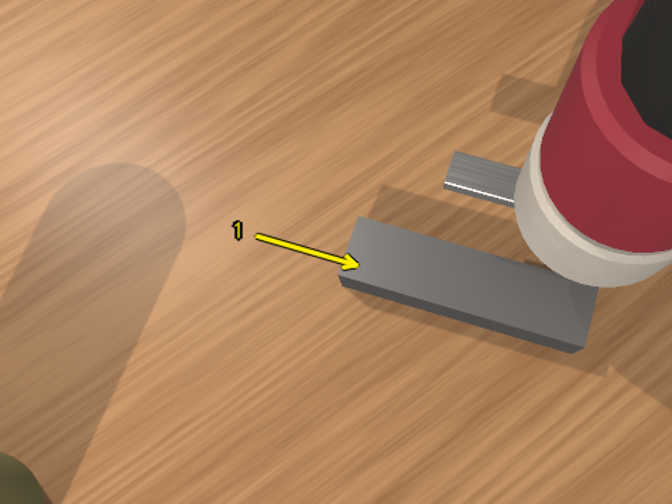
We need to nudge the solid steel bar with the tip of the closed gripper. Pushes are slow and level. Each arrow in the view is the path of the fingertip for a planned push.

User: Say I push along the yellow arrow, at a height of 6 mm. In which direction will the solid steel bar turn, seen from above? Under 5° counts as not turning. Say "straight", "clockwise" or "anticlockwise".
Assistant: straight
